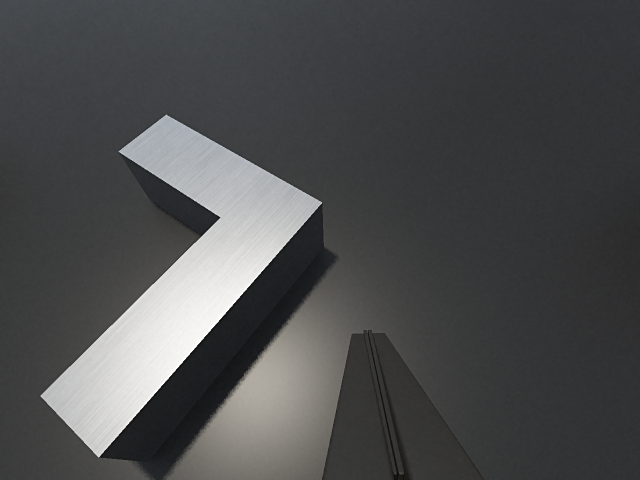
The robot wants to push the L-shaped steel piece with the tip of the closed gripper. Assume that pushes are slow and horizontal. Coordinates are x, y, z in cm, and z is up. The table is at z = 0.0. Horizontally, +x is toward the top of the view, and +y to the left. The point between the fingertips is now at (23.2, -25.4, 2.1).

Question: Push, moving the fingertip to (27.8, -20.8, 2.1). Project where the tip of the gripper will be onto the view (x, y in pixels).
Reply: (212, 212)

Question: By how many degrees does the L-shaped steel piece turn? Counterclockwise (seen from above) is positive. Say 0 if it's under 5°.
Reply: 29

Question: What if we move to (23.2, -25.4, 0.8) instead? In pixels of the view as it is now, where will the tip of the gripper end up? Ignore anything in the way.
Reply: (363, 370)

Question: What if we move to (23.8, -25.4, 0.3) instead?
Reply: (361, 354)
